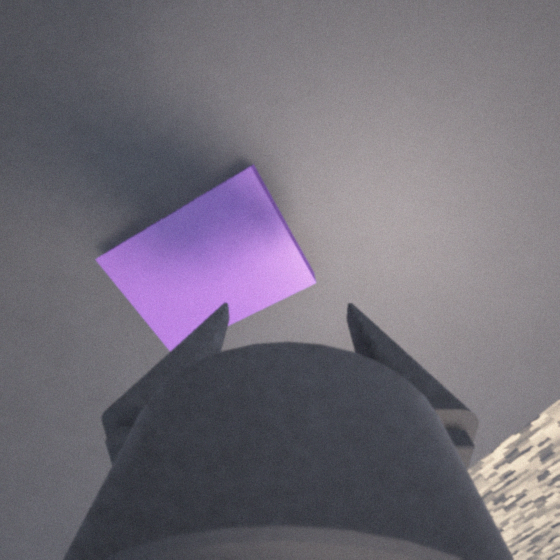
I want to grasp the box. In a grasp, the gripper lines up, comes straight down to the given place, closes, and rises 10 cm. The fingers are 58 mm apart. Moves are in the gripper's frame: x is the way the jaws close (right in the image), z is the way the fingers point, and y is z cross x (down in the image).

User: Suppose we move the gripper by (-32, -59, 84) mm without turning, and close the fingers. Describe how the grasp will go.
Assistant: The fingers miss it, and close on air.

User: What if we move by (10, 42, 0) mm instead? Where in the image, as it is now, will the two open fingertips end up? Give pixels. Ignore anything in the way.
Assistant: (252, 379) and (359, 380)

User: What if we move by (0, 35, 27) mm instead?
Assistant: (240, 340) and (335, 340)
